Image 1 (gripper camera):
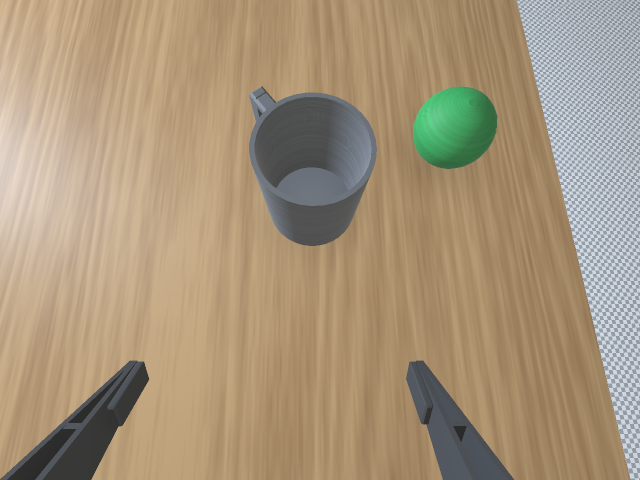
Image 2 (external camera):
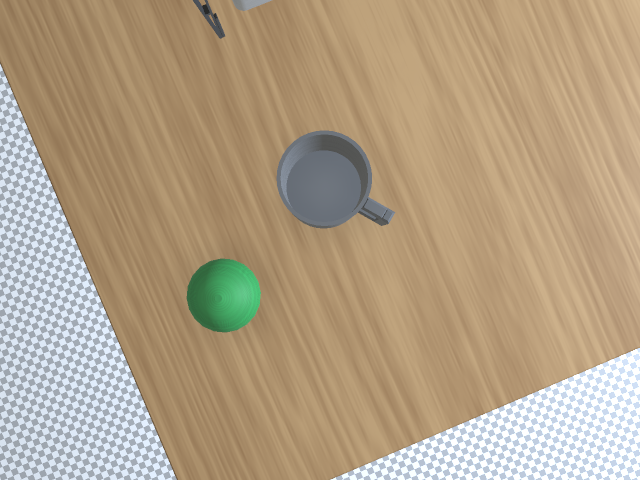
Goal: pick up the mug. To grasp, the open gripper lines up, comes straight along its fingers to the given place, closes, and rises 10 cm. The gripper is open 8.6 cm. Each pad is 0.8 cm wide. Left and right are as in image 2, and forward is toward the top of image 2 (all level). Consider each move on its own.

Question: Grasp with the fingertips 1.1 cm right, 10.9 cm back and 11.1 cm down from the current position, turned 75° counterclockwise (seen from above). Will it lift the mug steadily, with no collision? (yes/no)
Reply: no

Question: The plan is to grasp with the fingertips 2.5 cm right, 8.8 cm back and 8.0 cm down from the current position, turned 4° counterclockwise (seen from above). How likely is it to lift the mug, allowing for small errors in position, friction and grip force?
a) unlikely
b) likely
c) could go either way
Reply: a

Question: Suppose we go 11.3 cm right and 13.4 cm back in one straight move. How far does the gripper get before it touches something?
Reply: All the way

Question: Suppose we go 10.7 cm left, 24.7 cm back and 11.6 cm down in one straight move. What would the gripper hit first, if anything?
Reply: The ball

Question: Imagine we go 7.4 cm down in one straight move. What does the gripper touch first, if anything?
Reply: Nothing

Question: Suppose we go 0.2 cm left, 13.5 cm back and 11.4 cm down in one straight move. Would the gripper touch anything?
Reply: Yes.
